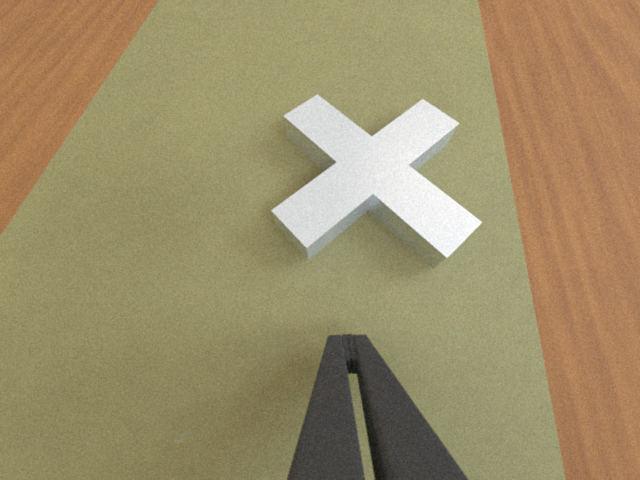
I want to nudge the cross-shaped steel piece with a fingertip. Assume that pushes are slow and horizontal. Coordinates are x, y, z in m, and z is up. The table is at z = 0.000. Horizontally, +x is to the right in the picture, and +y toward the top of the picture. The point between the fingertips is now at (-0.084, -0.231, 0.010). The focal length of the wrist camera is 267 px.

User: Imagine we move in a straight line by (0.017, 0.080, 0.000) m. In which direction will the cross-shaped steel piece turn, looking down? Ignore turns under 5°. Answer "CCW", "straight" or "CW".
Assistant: straight

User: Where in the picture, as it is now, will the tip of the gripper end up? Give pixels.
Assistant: (372, 180)

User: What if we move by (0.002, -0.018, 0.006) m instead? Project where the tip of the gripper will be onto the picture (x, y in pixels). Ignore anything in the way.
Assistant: (355, 392)

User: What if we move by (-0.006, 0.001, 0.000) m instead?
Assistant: (333, 337)
